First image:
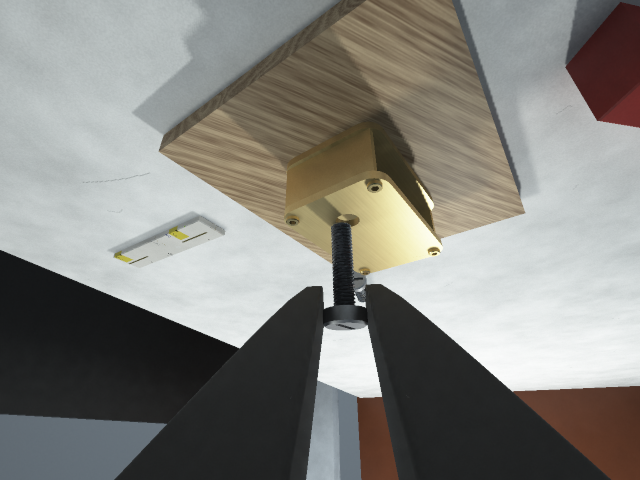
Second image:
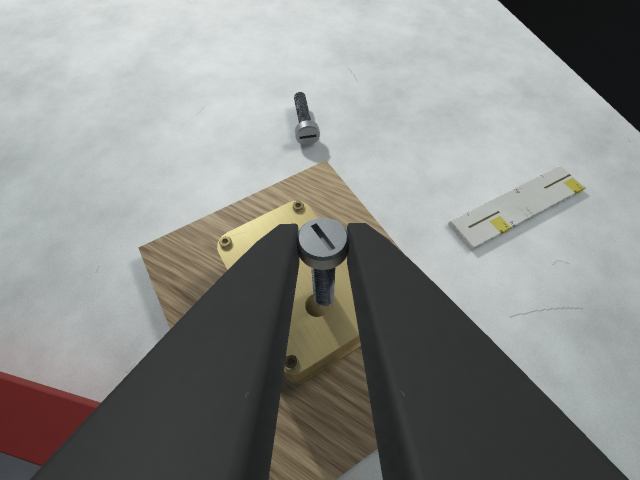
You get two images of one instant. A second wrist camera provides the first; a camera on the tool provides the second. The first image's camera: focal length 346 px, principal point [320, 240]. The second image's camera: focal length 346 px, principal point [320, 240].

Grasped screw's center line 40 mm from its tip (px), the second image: [323, 248]

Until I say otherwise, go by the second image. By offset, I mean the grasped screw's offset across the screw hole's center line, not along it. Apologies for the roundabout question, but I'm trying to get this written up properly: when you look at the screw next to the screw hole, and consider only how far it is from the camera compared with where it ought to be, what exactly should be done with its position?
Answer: Move it closer to the camera

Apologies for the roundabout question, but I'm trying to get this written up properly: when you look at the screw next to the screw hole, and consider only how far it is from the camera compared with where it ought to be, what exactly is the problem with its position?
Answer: It's too far from the camera
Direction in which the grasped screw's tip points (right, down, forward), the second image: [0.02, 0.58, 0.81]
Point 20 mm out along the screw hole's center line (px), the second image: [316, 288]

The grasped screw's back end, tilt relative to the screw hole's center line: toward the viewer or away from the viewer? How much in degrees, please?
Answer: Away, 5.4°

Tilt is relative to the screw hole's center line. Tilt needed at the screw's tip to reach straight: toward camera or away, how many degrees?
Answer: Away, 5.4°
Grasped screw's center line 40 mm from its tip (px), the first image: [344, 309]
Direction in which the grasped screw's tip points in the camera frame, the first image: [-0.01, -0.91, 0.42]
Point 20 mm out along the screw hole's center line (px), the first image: [349, 258]

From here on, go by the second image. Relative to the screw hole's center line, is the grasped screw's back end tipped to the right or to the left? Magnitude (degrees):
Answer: 0.0°
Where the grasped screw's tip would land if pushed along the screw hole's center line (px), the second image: [323, 297]
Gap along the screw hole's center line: 1 mm
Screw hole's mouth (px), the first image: [347, 220]
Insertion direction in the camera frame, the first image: [0.00, -0.86, 0.50]
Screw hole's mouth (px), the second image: [317, 305]
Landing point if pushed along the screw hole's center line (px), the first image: [341, 225]
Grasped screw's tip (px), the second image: [323, 296]
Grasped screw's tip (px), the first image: [341, 226]

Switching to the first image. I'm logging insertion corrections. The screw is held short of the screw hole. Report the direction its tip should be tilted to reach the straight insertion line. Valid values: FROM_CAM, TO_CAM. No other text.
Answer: FROM_CAM

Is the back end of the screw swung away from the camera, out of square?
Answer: Yes
